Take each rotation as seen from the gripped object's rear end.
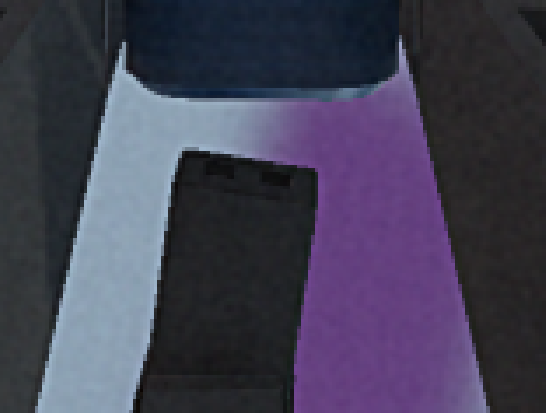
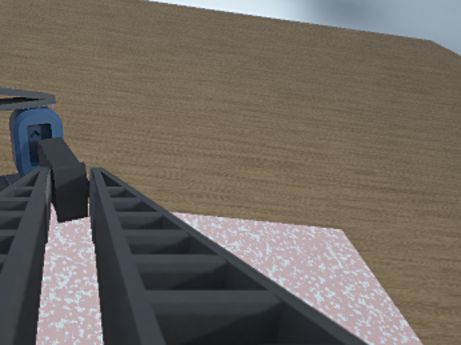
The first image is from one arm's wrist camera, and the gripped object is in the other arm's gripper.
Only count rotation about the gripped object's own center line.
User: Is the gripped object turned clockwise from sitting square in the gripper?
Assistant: No

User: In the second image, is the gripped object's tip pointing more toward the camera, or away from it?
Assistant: Away

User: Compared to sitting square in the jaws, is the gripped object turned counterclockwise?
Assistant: Yes
